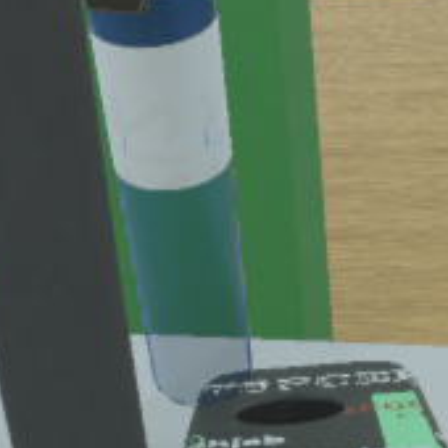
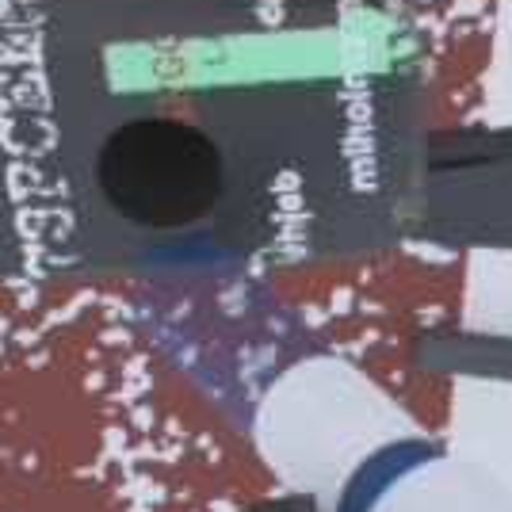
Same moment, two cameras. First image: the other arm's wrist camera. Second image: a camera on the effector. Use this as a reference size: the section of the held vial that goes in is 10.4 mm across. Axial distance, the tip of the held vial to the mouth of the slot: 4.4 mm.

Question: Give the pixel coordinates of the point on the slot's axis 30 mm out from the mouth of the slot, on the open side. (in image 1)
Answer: (264, 115)
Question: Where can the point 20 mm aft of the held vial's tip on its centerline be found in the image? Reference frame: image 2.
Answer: (275, 379)
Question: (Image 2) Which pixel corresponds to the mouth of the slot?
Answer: (160, 176)
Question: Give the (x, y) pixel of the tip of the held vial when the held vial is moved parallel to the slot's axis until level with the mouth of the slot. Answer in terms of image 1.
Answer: (207, 417)
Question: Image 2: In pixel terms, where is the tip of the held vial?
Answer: (175, 280)
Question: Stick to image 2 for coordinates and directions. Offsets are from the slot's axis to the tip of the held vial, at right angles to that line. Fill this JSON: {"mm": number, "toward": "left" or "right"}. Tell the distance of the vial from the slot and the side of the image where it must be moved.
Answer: {"mm": 2.9, "toward": "left"}
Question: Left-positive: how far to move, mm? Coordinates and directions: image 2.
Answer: 2.9 mm
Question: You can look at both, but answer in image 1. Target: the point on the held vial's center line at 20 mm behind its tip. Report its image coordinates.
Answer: (181, 216)
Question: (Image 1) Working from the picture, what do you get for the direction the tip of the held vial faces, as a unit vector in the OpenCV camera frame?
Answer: [0.07, 0.72, 0.69]
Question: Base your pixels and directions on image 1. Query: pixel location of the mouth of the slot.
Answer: (289, 409)
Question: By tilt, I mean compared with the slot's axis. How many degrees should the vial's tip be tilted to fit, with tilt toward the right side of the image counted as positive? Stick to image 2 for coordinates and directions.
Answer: 28.1°
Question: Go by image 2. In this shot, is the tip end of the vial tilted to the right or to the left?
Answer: It's tilted to the left.
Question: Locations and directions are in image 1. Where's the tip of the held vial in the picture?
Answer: (203, 376)
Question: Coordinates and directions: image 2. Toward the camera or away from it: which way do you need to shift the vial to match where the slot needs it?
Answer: Toward
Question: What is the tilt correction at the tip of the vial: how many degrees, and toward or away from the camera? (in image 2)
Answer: 9.5° toward the camera
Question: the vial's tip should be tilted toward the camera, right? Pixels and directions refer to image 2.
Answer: yes
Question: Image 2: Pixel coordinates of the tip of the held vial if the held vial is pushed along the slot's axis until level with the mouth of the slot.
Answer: (179, 255)
